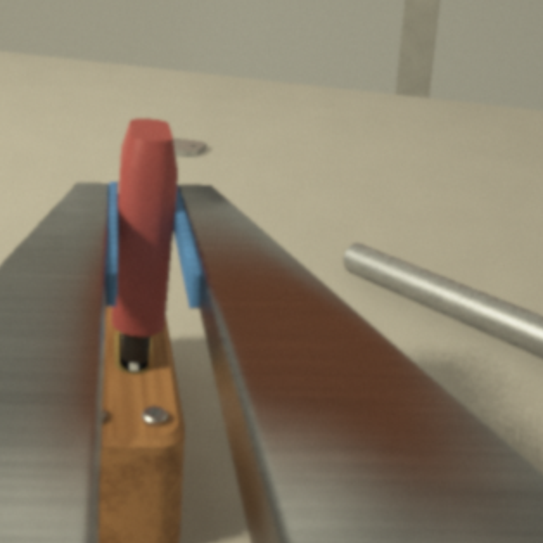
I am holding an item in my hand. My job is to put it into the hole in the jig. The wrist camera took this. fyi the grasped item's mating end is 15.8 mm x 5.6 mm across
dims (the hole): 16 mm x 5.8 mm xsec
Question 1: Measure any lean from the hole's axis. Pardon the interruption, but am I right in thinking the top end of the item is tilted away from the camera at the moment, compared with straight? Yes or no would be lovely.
No
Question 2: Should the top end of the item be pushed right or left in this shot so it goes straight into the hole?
Left.
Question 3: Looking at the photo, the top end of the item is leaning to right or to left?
right
